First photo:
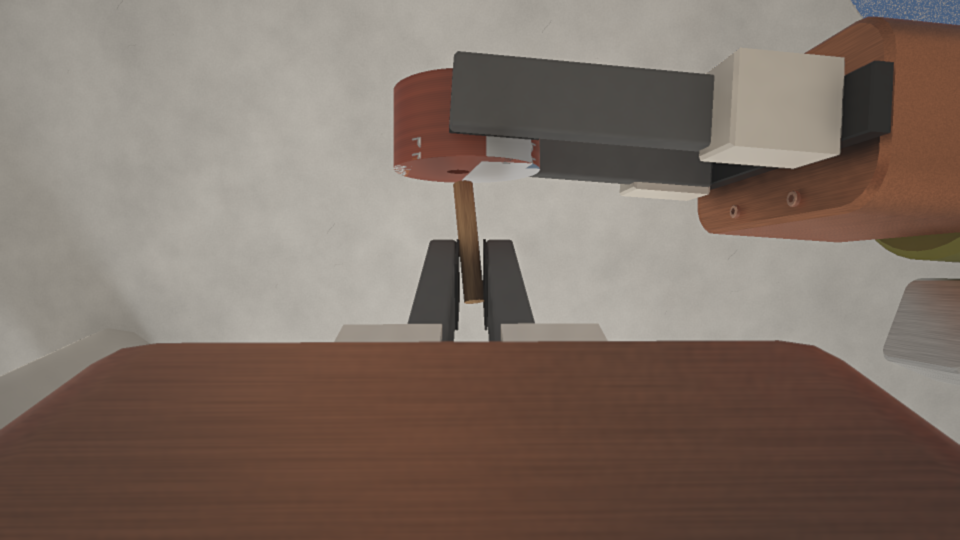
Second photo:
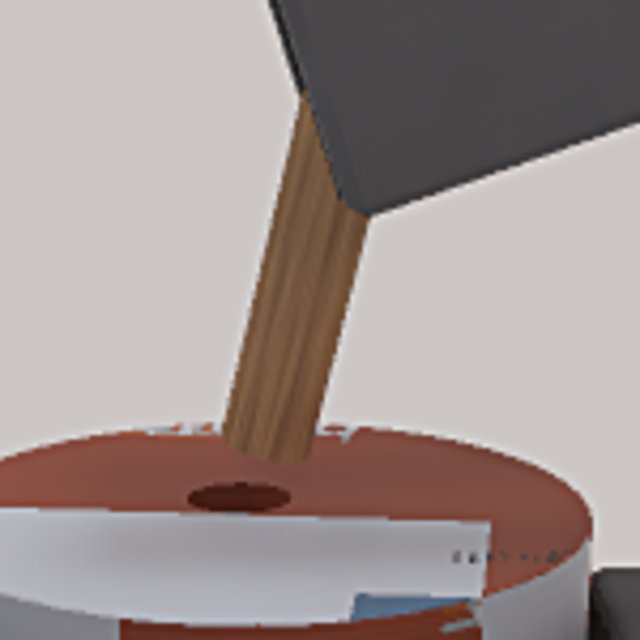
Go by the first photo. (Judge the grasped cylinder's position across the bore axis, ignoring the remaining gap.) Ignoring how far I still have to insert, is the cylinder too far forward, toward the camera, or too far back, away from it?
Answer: It's too far forward.
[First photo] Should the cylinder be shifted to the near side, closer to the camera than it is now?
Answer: No
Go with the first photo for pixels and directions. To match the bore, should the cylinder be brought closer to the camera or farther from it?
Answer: Farther
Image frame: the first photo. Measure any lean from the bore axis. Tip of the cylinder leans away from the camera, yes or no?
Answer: Yes
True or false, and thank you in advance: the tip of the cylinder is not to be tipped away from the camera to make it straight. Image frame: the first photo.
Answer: True
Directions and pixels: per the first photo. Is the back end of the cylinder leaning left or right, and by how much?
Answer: Right, 5°
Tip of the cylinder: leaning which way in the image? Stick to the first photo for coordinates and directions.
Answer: Left
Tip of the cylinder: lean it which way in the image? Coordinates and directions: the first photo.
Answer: Right
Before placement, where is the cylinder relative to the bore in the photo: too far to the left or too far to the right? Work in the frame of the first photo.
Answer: It's too far to the right.
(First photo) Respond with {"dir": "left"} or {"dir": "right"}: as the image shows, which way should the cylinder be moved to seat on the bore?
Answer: {"dir": "left"}
